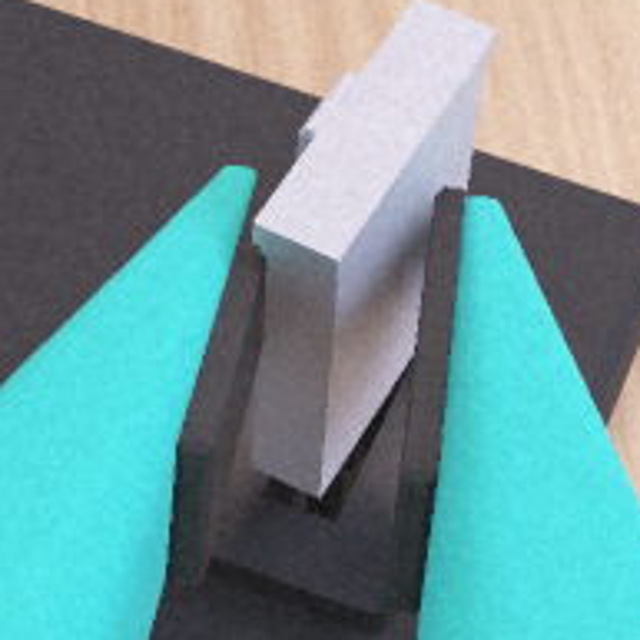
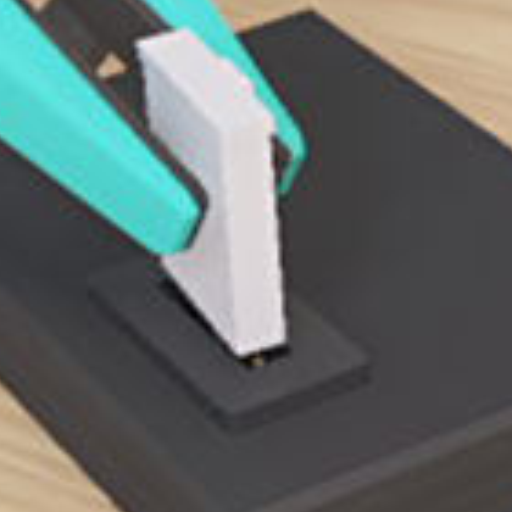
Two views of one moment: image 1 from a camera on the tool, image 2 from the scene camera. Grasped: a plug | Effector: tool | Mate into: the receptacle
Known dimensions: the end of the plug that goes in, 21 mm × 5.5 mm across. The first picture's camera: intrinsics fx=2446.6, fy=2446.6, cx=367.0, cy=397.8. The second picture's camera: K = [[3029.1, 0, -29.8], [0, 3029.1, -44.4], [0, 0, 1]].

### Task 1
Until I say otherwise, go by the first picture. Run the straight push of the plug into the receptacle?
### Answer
Not yet. Roll the plug 7° anticlockwise, as seen from its rear end. Then slide it straight in.
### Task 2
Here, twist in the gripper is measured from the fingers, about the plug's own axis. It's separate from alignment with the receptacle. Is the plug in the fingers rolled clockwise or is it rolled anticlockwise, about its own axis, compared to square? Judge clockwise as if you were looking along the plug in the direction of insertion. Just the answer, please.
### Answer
clockwise
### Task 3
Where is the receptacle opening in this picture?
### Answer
(352, 397)
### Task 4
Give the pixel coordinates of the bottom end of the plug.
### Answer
(354, 381)
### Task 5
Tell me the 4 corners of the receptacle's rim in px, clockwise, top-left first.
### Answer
(367, 280), (437, 305), (335, 522), (260, 495)
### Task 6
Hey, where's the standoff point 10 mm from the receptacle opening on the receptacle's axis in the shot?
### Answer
(360, 316)
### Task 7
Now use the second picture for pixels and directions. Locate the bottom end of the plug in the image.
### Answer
(222, 303)
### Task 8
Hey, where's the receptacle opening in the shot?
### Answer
(222, 317)
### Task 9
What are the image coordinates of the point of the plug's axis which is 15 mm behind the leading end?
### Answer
(212, 187)
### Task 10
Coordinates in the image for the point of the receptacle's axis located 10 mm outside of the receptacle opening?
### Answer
(216, 241)
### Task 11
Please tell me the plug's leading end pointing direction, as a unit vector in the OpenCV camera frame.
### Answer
[0.11, 0.89, 0.44]
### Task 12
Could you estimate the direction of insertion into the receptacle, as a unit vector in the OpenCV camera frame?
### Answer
[0.11, 0.89, 0.44]
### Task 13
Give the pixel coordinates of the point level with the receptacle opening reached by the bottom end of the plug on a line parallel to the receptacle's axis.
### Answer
(223, 317)
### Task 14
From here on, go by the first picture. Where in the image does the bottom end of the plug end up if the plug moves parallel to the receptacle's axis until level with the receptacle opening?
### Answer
(352, 396)
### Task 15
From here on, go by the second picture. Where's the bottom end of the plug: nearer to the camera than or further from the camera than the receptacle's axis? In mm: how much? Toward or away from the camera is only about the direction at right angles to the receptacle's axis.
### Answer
nearer, 0.1 mm
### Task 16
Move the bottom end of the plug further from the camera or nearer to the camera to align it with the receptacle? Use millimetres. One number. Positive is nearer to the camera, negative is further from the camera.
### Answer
-0.1
